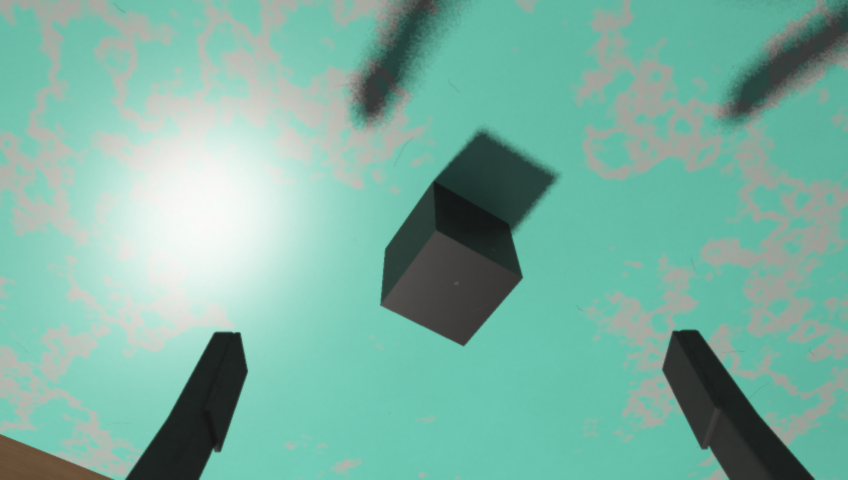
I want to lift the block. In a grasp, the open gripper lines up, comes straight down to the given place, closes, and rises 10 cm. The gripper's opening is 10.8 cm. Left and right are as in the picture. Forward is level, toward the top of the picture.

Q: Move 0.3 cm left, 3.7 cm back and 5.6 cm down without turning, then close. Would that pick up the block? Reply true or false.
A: false
